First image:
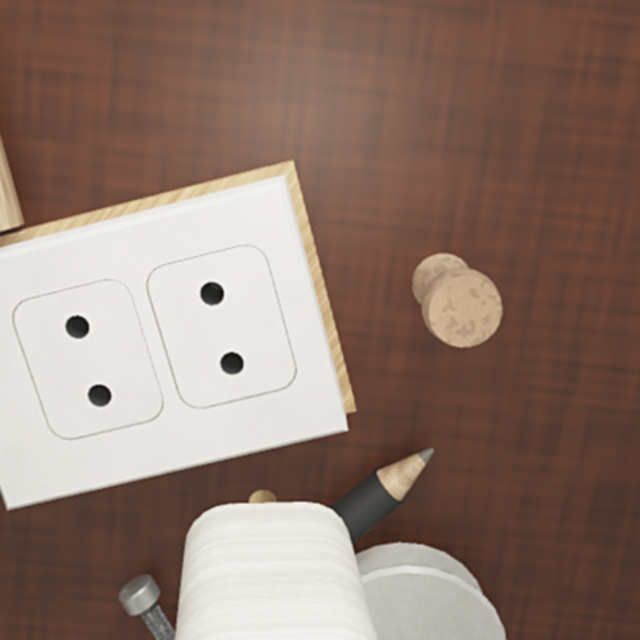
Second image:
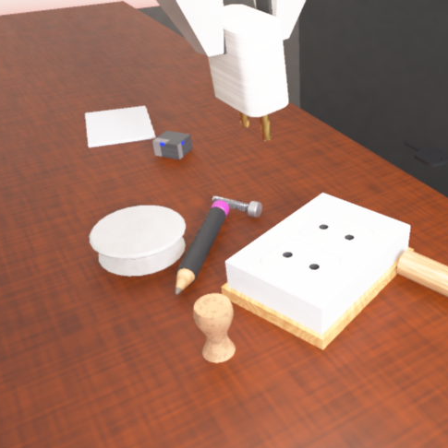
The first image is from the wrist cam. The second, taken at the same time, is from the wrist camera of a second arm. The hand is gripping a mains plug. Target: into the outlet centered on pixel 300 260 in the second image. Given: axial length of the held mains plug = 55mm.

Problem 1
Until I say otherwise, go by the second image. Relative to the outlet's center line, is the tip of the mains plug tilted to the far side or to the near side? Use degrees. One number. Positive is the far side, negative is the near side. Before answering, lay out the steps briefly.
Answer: If it were straight, the mains plug would be seen about 66° from end-on
It's seen about 63° from end-on
Its tail end leans 66 - 63 = 3° to the near side, so its tip points to the far side
Answer: 3
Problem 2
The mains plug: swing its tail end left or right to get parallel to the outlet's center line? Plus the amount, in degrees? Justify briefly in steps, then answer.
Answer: Tip at [255, 132]
50 mm back along its center line: [240, 27]
If it were straight, that would be at [248, 25]
The difference has a component of 7.7 px left
At about 2.33 px/mm, that's 7.7 / 2.33 = 3.3 mm
Its tail end leans asin(3.3 / 50) = 4° that way, so its tip points right
Answer: 4° right
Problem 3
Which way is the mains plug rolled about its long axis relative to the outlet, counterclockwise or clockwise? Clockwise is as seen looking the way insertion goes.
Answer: Clockwise
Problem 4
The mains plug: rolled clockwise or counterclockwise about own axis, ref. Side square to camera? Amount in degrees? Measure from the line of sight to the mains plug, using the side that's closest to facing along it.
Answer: 30° counterclockwise
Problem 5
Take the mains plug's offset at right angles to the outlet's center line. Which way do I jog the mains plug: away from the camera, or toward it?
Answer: toward
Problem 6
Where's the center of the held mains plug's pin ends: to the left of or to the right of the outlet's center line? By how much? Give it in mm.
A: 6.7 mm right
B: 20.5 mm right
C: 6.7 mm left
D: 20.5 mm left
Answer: D
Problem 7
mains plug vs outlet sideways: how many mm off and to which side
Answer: 20.5 mm, left
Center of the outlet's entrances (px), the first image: [222, 328]
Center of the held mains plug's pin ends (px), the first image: [262, 555]
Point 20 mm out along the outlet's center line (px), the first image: [213, 353]
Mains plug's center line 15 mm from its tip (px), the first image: [266, 613]
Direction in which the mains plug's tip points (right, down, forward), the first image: [-0.08, -0.20, 0.98]
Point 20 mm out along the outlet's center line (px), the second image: [300, 231]
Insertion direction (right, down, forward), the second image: [-0.01, 0.81, 0.59]
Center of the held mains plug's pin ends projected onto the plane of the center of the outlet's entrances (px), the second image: [264, 257]
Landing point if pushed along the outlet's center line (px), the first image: [277, 388]
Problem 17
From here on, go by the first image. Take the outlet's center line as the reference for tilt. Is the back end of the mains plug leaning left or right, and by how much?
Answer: Right, 5°
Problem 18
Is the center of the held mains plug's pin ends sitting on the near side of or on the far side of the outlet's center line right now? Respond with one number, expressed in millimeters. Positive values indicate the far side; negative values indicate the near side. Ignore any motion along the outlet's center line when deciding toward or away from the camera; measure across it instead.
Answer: 12.5
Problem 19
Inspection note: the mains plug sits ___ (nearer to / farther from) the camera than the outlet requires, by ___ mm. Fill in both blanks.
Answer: Farther from, 12.5 mm
